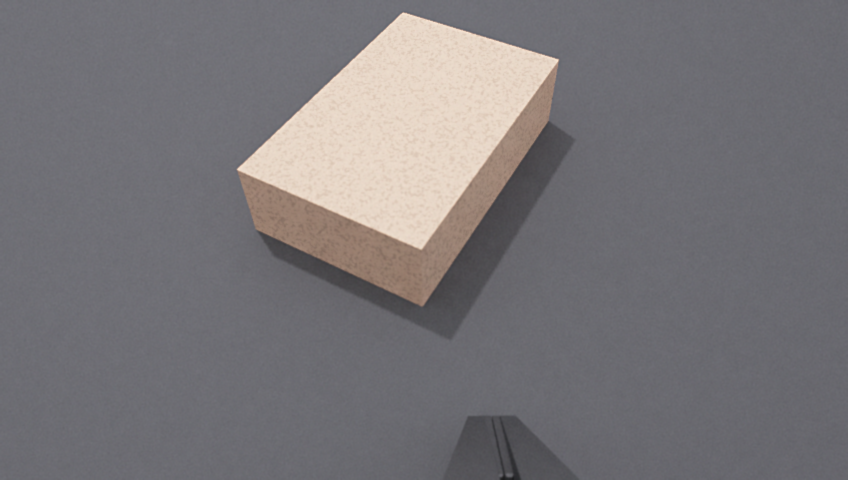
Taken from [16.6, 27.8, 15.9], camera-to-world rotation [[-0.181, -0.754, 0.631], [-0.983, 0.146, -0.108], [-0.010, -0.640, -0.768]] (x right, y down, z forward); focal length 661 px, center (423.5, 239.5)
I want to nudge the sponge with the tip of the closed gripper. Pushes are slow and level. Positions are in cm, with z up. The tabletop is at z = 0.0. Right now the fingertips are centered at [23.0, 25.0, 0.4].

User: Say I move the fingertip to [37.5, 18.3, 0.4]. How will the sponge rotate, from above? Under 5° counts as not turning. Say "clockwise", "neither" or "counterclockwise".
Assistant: neither

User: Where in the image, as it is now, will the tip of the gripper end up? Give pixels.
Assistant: [568, 54]

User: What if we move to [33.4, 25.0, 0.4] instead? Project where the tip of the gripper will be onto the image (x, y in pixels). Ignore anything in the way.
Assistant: [417, 146]

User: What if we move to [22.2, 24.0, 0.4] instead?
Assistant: [541, 451]

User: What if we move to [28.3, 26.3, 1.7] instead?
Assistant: [404, 238]
